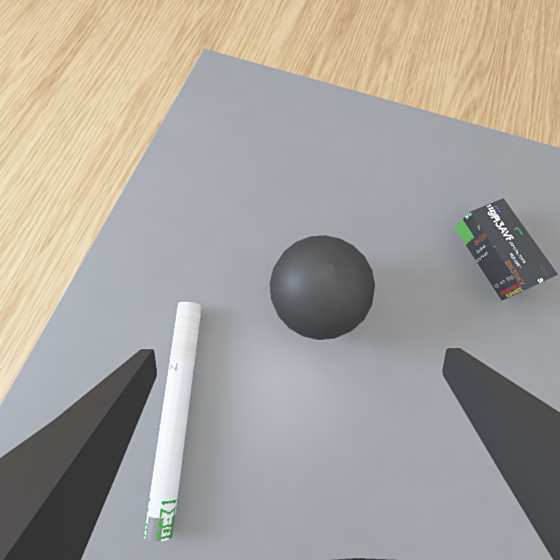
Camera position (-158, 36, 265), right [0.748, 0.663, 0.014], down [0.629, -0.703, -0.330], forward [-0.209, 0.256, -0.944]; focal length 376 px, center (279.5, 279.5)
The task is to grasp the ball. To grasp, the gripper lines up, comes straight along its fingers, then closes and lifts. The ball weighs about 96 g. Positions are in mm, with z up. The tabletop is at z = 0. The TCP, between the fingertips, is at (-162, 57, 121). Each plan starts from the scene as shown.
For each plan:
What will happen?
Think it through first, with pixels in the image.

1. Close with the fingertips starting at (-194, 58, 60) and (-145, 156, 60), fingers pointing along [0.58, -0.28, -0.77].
Open fingertips: (252, 334) and (425, 266)
Their height above the table: 60 mm
Way in: clear.
The fingers overlap it by 15 mm from their tips.
They meet a corner or a slope.
That's too steep for friction to hold.
Answer: It slips out of the fingers as they lift.

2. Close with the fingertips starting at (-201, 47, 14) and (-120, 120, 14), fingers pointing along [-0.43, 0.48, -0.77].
Open fingertips: (235, 352) and (399, 352)
Their height above the table: 14 mm
Way in: clear.
Between the pads: nothing. They close 5 mm to the side of it.
Answer: The fingers miss it, and close on air.
